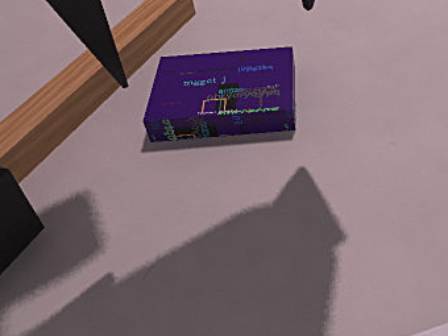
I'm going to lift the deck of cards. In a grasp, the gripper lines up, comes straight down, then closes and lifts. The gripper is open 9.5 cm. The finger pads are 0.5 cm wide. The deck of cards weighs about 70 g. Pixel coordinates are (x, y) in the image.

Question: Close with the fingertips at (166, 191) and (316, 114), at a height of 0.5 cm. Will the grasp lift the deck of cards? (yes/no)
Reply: no
